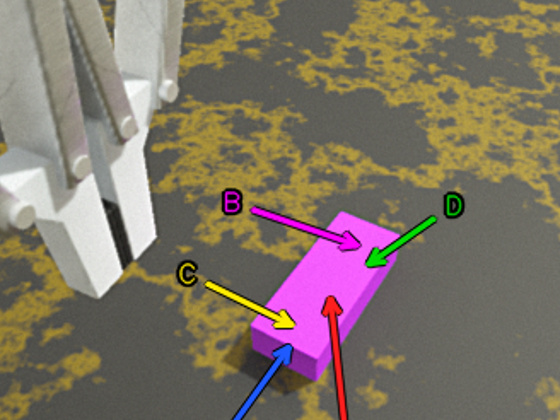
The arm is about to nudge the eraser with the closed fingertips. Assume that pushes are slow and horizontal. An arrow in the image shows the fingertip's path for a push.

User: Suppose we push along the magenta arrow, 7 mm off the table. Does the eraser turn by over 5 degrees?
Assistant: Yes
